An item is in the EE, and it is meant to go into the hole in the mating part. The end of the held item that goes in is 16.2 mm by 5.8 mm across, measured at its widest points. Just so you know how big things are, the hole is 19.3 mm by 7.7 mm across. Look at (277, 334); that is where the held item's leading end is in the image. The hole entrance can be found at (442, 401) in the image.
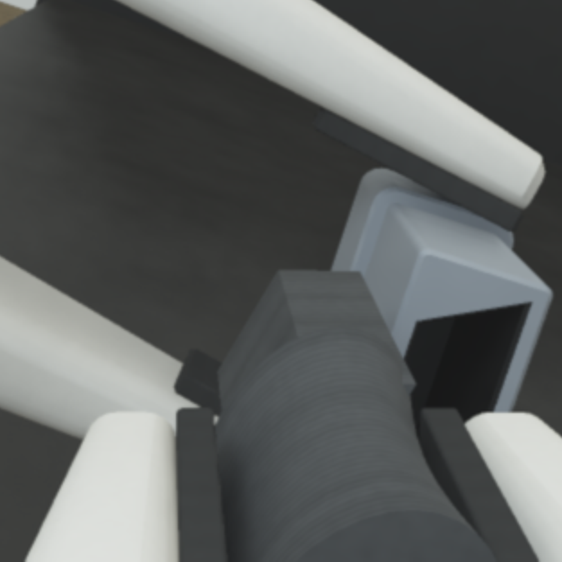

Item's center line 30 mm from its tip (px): (326, 532)
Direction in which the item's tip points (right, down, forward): [0.00, -0.17, 0.99]

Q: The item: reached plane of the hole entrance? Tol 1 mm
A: Yes
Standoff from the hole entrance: 0.7 mm
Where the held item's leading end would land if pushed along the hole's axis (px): (277, 332)

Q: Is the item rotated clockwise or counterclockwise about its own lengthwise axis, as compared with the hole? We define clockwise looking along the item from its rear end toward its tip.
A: Clockwise

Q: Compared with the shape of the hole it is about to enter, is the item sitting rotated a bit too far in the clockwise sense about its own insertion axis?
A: Yes

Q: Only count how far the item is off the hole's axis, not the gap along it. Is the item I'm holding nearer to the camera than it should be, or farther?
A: It's nearer than it should be.

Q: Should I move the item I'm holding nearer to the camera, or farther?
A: I should move it farther.

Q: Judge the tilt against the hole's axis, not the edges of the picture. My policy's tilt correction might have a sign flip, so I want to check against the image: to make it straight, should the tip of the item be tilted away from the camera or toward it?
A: The tip should be tilted away from the camera.

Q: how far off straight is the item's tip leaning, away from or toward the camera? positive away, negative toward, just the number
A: -5.6°

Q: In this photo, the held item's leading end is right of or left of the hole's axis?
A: Left

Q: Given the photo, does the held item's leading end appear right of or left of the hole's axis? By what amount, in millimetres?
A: Left, 11.3 mm

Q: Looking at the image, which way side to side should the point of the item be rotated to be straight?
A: Right
